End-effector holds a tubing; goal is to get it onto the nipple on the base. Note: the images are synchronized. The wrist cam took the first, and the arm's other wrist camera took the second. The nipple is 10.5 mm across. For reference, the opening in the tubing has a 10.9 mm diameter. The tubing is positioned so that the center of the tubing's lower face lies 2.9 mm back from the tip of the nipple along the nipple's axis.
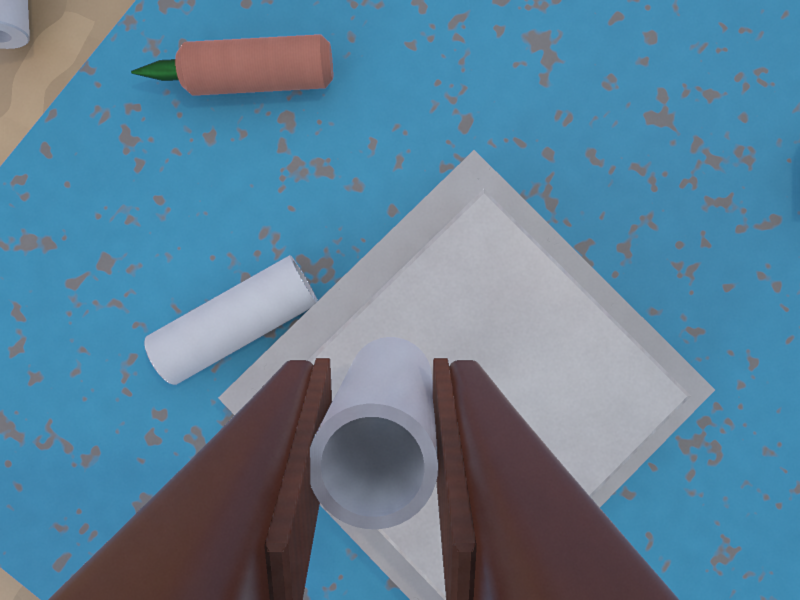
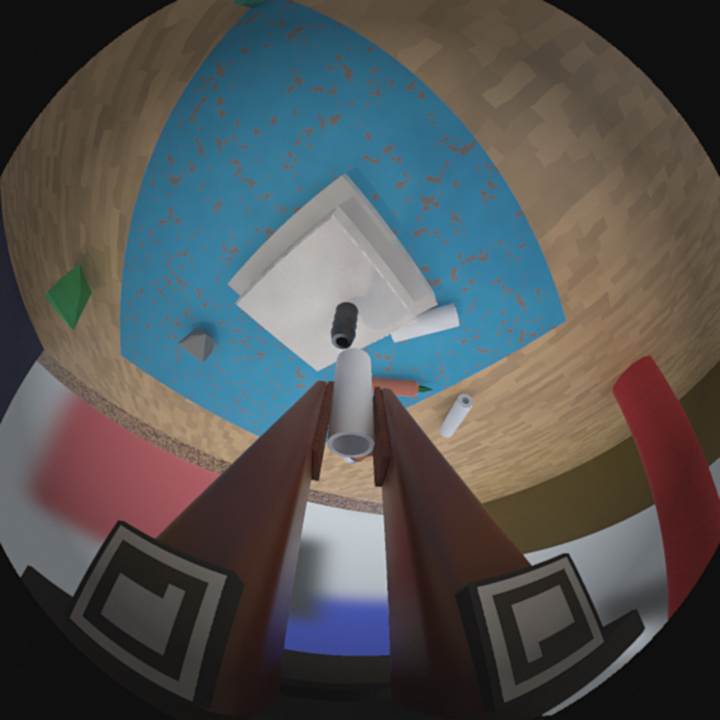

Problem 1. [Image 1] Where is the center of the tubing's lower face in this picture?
[390, 377]

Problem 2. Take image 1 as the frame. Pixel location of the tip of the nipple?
[423, 419]

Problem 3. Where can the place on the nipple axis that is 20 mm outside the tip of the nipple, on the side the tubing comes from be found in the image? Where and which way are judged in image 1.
[428, 437]

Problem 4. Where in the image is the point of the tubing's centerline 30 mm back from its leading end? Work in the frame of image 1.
[378, 436]

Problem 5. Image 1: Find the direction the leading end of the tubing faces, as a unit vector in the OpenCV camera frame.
[0.03, -0.11, 0.99]

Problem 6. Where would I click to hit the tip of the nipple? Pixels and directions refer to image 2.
[341, 341]

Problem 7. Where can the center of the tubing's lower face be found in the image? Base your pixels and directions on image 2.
[353, 361]

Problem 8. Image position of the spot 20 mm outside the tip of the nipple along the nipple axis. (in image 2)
[335, 382]

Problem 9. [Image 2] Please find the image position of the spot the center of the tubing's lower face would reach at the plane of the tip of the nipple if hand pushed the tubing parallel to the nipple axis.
[354, 356]

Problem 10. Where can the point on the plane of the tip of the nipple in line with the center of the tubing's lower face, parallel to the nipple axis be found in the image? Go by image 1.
[391, 376]

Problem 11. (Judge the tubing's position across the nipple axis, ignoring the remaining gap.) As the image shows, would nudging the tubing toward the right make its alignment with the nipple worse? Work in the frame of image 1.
No

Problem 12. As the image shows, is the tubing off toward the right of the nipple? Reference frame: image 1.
No

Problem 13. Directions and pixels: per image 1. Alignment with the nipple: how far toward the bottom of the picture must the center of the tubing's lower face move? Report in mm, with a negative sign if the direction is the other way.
+7.3

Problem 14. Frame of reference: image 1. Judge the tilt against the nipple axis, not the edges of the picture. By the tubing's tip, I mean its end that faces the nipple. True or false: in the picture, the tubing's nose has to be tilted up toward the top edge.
False

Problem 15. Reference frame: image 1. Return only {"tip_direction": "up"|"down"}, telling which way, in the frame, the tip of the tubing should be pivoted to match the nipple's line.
{"tip_direction": "down"}

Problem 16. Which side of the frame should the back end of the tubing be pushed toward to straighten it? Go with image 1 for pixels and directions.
Right

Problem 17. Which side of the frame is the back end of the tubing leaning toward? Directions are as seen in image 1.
Left

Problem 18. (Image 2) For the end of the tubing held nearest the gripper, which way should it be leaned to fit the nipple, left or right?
left

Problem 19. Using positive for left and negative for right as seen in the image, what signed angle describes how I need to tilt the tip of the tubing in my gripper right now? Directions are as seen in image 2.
-1.8°
